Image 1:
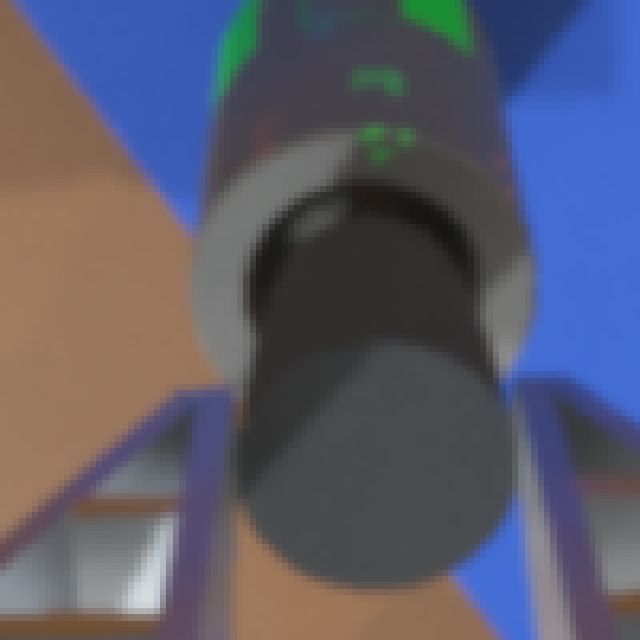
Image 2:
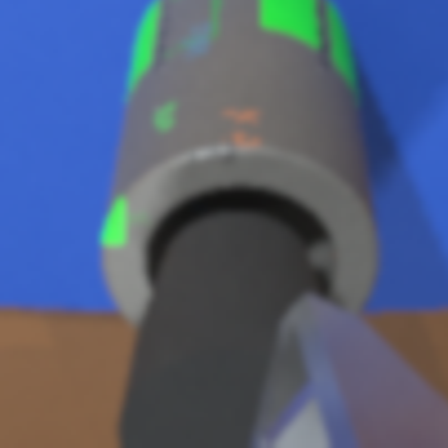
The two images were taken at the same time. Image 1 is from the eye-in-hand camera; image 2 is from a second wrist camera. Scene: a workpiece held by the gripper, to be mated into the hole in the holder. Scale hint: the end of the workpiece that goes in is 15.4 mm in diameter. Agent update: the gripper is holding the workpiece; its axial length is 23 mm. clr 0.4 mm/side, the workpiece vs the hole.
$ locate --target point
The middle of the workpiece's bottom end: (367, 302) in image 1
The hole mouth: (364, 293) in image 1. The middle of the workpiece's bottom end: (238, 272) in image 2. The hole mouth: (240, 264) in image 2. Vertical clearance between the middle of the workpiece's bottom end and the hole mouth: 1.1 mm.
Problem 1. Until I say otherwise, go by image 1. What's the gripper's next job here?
It's lined up and straight, so push it straight in.
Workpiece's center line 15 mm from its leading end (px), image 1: (373, 408)
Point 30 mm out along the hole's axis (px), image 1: (373, 525)
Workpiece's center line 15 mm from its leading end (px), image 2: (235, 376)
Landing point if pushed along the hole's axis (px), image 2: (238, 265)
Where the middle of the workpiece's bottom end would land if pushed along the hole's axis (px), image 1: (367, 294)
